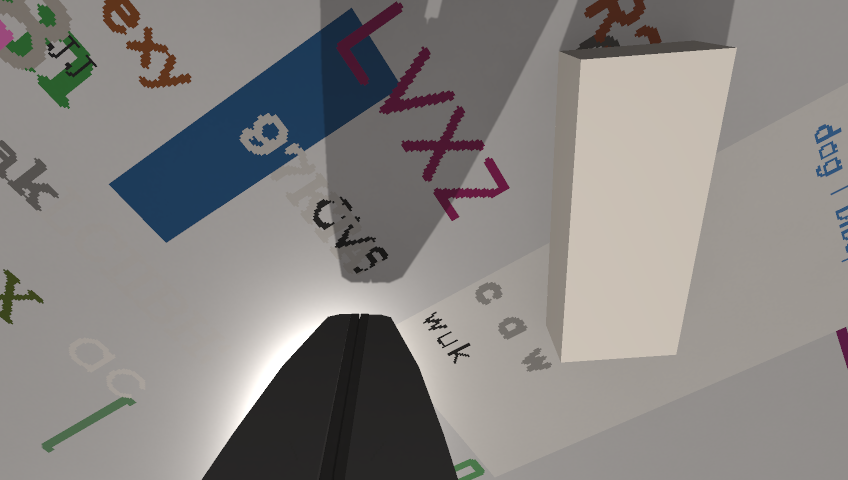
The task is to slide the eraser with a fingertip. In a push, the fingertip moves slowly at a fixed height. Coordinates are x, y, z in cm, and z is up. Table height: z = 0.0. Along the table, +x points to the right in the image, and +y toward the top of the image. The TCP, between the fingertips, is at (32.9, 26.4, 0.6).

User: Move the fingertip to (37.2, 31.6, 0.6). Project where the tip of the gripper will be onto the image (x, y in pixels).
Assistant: (612, 44)

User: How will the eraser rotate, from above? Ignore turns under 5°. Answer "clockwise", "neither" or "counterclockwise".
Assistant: clockwise

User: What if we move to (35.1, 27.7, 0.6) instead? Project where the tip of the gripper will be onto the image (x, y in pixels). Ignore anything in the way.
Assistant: (470, 261)

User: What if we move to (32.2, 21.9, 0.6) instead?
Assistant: (339, 472)
